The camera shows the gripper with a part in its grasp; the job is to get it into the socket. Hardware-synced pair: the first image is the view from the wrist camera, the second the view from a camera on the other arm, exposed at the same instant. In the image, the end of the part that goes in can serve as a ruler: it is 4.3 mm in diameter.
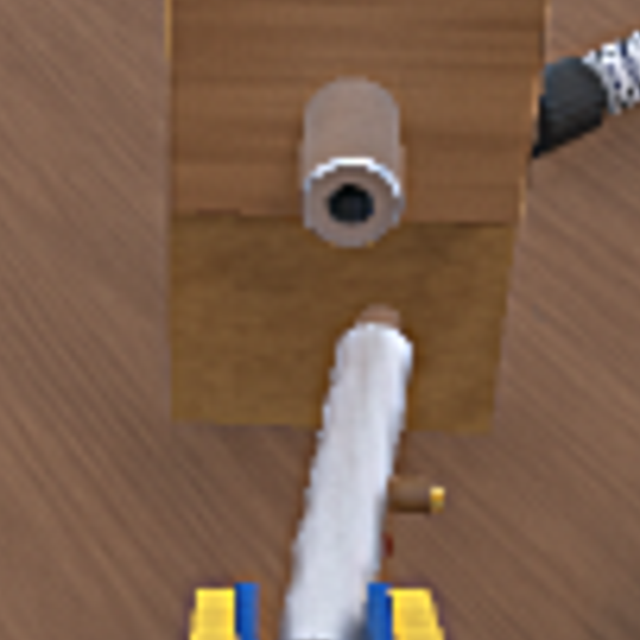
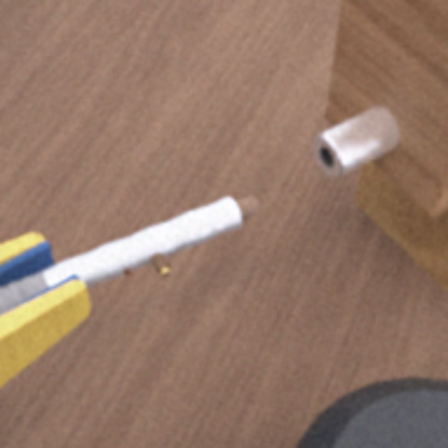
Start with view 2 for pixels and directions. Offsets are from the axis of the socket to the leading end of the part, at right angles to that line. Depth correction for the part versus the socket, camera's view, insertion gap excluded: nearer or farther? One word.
farther
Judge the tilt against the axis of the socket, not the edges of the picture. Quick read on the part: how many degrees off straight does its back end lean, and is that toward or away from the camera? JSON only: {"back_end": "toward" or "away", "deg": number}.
{"back_end": "away", "deg": 3}
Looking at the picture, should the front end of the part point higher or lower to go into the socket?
higher
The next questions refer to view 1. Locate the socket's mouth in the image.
(350, 205)
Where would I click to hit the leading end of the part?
(380, 323)
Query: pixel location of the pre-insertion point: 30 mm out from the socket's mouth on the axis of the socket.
(348, 372)
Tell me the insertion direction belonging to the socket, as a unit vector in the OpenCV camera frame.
[0.07, -0.67, 0.74]
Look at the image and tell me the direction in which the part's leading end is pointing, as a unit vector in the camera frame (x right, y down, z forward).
[0.17, -0.65, 0.74]
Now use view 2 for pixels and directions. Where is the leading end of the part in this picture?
(255, 204)
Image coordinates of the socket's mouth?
(326, 157)
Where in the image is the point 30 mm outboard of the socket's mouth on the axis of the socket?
(221, 211)
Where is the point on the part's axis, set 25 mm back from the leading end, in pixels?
(153, 244)
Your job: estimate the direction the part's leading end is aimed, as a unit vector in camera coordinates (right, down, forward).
[0.87, -0.37, 0.33]
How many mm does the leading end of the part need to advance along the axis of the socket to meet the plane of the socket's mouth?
22.9 mm
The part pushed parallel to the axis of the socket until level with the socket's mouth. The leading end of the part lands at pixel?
(335, 162)
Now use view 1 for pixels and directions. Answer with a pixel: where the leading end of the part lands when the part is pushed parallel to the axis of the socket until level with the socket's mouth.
(379, 199)
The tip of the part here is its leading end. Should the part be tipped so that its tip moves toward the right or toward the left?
Its tip should move toward the left.
